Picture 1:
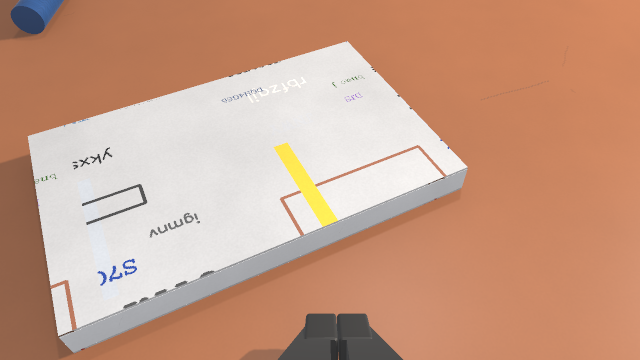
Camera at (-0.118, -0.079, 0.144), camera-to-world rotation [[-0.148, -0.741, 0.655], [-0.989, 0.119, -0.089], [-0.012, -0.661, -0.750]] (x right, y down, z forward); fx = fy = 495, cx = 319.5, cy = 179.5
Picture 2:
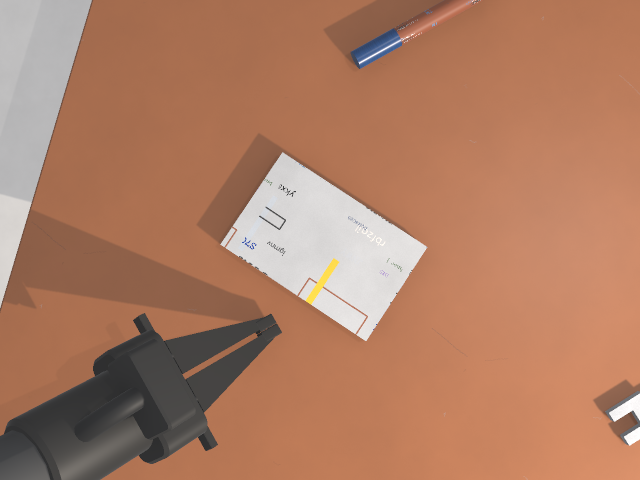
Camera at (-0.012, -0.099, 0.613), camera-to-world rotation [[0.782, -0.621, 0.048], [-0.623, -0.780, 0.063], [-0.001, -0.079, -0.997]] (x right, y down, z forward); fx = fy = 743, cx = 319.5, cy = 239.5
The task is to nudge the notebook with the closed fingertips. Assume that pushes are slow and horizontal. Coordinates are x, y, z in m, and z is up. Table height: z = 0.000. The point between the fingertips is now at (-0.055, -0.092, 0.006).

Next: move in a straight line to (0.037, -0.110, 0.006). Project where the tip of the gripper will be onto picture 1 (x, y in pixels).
(341, 114)

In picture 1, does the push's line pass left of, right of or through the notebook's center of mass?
Right of it

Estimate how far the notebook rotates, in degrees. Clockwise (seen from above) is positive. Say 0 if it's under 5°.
-35
